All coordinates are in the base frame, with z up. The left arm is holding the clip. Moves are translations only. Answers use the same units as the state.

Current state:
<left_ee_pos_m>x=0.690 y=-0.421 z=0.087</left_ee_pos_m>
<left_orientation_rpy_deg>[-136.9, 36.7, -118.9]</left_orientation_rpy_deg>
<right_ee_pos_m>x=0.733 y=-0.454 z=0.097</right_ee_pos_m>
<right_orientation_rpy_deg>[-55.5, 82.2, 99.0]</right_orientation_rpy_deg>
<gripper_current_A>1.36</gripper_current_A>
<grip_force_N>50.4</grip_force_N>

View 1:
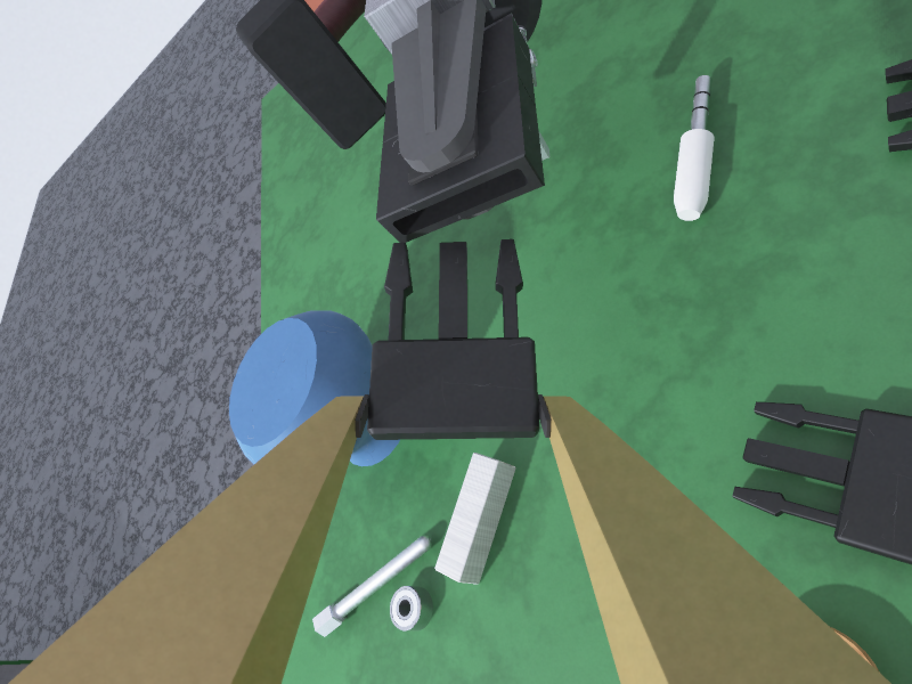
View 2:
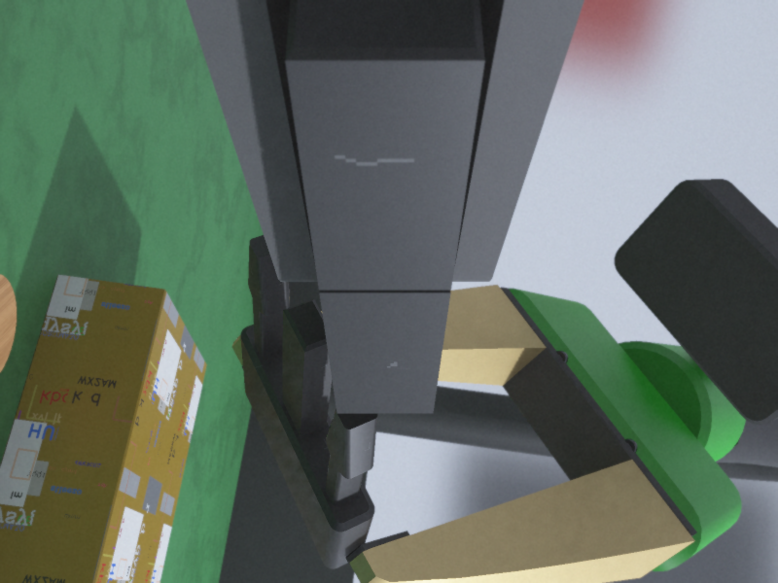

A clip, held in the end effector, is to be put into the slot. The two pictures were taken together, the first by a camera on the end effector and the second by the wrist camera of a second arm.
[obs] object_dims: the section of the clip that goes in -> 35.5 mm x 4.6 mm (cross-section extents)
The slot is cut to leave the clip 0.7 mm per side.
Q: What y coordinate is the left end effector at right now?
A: -0.421
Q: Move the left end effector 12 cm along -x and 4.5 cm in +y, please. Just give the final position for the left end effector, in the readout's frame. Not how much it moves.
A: x=0.570 y=-0.376 z=0.087
